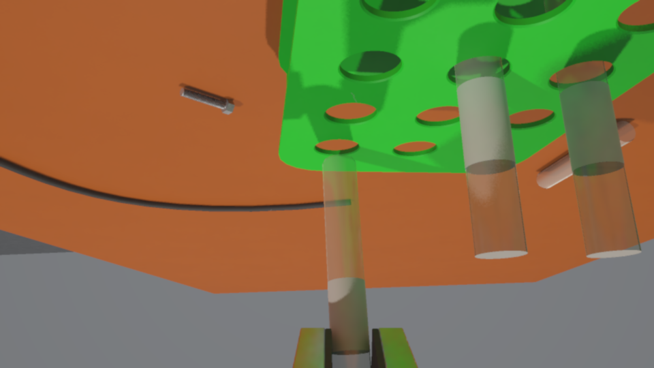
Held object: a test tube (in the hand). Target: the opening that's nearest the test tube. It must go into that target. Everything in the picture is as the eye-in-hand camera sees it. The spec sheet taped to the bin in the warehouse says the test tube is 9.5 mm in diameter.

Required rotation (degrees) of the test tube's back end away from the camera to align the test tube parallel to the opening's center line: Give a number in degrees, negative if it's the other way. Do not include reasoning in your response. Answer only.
8
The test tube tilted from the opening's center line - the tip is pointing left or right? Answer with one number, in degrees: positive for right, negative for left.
-1
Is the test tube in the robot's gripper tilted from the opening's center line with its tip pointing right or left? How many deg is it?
left, 1 deg
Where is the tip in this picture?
[338, 161]
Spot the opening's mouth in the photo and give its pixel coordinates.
[337, 148]
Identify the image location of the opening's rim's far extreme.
[337, 155]
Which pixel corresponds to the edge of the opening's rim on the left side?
[314, 148]
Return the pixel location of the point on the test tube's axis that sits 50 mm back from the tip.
[349, 343]
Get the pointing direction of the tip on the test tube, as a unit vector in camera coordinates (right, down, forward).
[-0.04, -0.91, 0.41]
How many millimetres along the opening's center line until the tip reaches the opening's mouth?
4.0 mm
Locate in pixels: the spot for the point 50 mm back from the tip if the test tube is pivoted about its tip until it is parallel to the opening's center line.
[345, 345]
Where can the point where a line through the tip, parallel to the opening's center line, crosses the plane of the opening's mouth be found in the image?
[338, 148]
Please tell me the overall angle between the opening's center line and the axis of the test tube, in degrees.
8 deg
